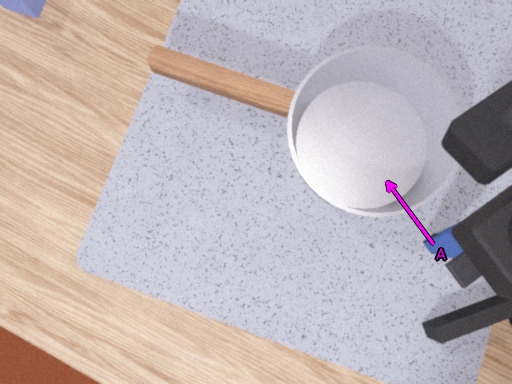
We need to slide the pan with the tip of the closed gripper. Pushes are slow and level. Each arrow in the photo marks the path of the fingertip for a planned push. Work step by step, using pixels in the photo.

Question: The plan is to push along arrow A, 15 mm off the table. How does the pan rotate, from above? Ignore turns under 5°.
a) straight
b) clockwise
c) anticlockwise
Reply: Center of mass: (356, 136)
Path: (432, 243) to (387, 182)
Looking along the push, its line passes 1 mm left of the center of mass.
That leaves almost no lever to turn it.
Answer: a
